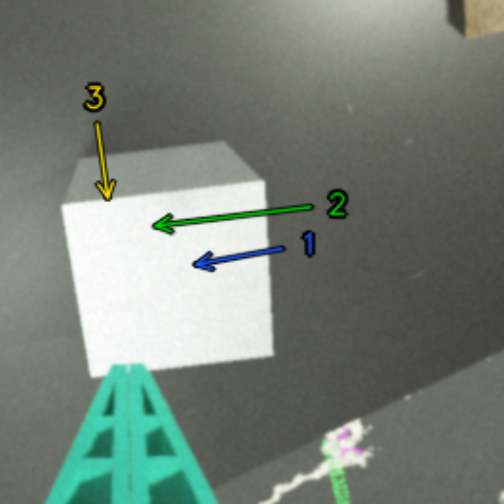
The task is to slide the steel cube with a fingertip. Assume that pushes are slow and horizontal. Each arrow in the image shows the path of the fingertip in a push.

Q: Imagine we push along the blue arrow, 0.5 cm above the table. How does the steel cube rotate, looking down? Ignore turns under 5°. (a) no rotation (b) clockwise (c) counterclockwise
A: b
